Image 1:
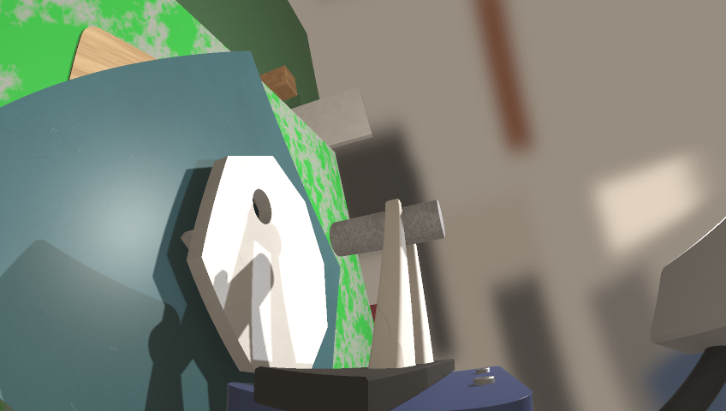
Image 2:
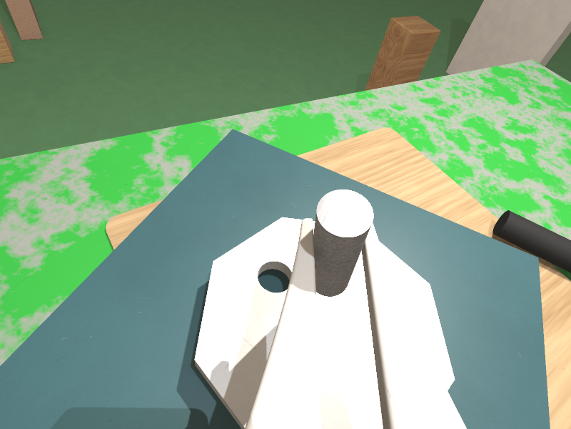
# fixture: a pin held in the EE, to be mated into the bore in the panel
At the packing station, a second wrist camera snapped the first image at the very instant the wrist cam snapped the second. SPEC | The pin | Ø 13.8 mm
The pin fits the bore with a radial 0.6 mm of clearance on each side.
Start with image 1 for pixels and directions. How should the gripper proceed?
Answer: Swing the pin's rear end 12 degrees away from the camera, pivoting on its tip. Move the pin 20.0 mm up in the image and 4.2 mm toward the camera. Then guide it straight in.
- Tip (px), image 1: [338, 239]
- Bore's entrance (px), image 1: [262, 206]
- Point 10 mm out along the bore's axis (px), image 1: [283, 200]
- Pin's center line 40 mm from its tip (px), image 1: [439, 219]
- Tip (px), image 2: [328, 277]
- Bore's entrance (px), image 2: [275, 276]
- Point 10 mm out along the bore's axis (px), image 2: [278, 264]
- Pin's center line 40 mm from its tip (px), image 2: [344, 214]
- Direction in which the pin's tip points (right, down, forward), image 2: [0.00, 0.54, 0.84]
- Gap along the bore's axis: 26.9 mm
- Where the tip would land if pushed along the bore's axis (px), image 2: [311, 310]
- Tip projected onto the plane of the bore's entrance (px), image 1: [278, 252]
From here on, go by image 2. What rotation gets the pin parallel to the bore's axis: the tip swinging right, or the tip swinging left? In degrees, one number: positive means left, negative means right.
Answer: 6
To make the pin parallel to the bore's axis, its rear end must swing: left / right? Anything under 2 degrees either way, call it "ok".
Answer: Right
